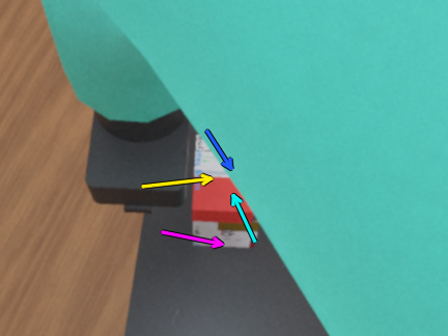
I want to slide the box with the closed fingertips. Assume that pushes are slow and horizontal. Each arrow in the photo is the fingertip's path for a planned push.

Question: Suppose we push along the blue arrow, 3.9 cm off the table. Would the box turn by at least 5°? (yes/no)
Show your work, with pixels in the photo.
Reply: The push goes from (207, 131) to (231, 168).
In the photo, it goes mostly down.
The center of mass is at (226, 193).
The push's line passes right of the center of mass.
Pushing down, right of the center of mass, turns it clockwise.
Answer: yes
